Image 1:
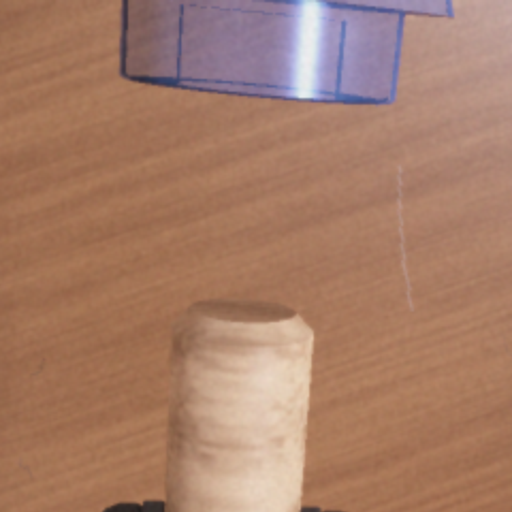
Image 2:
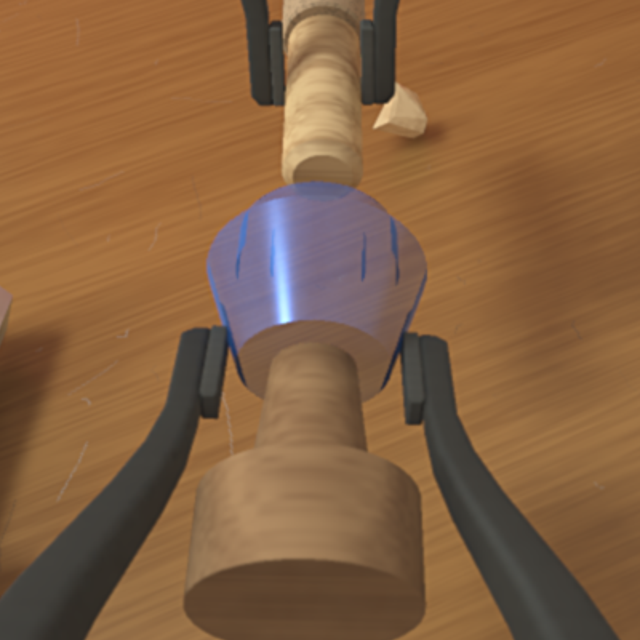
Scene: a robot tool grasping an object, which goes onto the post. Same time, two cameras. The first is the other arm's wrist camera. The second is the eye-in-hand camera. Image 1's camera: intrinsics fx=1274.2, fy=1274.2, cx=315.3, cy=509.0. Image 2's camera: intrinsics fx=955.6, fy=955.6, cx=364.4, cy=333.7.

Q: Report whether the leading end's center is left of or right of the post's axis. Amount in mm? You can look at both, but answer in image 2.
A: Left, 0.5 mm
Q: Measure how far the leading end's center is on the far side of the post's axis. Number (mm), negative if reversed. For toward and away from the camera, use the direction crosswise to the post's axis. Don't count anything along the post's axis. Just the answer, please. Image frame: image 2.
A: -6.9
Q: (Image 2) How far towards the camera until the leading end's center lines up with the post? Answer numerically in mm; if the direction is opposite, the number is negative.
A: -6.9
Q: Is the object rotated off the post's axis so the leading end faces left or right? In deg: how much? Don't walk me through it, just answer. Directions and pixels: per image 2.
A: Right, 1°
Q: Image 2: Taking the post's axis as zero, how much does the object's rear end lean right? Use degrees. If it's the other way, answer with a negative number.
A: -1
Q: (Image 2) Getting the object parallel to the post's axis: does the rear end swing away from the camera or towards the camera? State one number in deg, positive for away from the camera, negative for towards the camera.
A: -1
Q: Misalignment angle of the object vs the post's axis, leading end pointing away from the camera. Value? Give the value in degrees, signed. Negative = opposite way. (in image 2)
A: -1
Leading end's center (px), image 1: [258, 90]
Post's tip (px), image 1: [243, 310]
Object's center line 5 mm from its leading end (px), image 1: [262, 34]
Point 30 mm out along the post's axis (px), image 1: [259, 11]
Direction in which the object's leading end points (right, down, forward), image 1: [-0.09, 0.93, 0.35]
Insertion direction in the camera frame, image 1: [-0.07, 0.93, 0.37]
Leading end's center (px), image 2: [319, 239]
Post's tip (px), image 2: [322, 178]
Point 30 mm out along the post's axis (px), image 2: [321, 297]
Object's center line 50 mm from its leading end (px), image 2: [309, 506]
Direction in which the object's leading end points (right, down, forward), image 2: [0.00, -0.78, 0.62]
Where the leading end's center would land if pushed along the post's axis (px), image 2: [320, 149]
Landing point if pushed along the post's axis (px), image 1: [245, 325]
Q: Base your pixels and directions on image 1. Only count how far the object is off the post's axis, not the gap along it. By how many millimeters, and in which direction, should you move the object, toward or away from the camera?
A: 6.9 mm away from the camera
